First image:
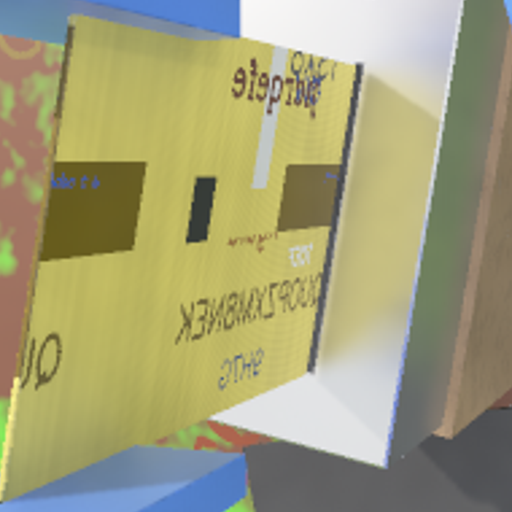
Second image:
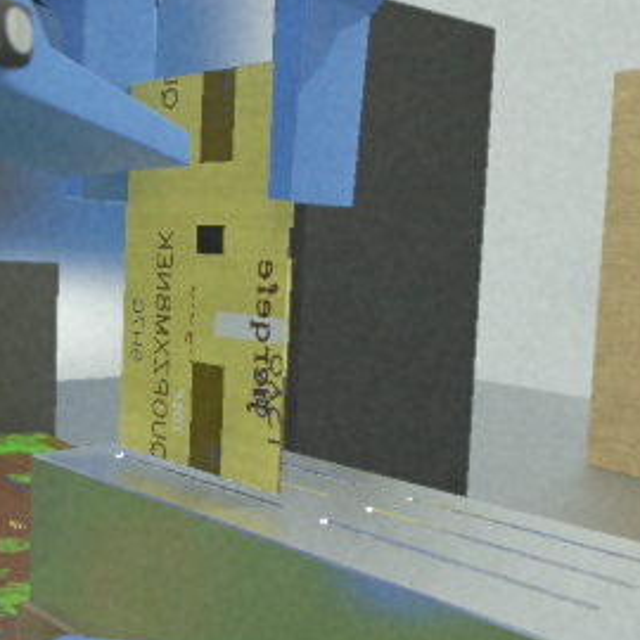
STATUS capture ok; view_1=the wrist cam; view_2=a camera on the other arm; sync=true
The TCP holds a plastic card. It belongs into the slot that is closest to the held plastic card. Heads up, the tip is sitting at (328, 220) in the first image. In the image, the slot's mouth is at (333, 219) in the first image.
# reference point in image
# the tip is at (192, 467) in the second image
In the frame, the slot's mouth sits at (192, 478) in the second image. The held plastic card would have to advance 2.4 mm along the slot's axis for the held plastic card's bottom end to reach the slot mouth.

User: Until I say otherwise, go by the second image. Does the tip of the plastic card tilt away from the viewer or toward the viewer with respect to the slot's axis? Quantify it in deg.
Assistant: 0°

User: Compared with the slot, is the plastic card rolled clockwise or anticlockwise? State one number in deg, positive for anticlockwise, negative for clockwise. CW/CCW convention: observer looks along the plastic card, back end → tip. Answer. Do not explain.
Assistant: 0

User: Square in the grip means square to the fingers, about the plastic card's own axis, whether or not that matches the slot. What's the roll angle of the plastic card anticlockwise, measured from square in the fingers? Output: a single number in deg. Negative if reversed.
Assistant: -10

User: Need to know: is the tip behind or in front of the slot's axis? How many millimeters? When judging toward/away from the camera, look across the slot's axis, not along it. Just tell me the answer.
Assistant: 0.0 mm
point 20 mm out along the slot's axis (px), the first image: (289, 225)
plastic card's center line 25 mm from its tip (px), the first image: (270, 227)
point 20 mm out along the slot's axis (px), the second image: (195, 389)
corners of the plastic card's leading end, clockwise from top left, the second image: (122, 446), (125, 446), (275, 492), (272, 493)
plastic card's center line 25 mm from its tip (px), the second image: (196, 355)
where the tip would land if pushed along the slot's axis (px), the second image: (192, 478)
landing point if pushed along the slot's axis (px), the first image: (333, 219)
